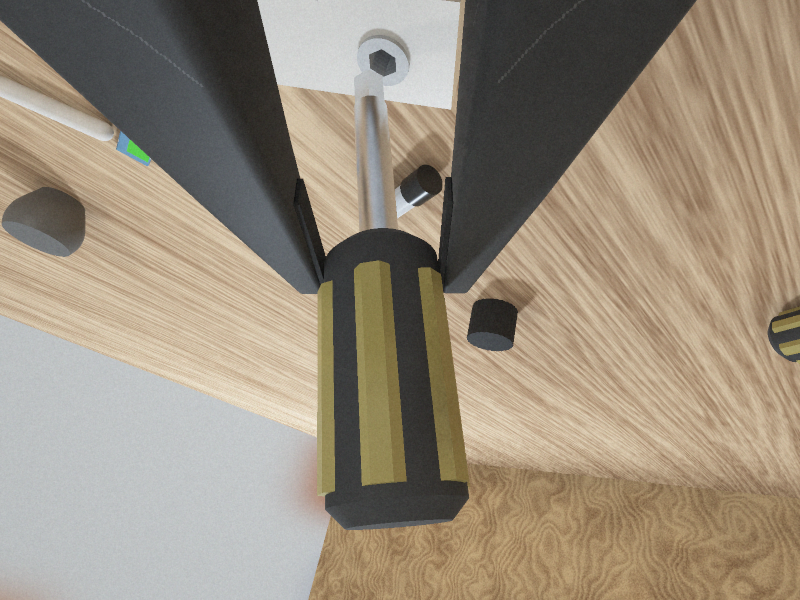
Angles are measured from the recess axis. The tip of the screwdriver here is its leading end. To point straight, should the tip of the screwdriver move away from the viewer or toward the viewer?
toward
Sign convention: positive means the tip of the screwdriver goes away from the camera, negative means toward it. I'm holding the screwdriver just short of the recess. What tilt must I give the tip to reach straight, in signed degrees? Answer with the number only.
-7
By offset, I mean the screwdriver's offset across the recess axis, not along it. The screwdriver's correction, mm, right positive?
1.7 mm
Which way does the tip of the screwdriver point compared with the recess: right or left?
Left
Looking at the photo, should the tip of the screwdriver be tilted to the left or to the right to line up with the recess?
To the right.
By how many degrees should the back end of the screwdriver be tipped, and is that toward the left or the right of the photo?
16°, toward the left.
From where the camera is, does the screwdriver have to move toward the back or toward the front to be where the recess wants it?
back
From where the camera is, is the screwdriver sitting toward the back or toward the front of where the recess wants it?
front
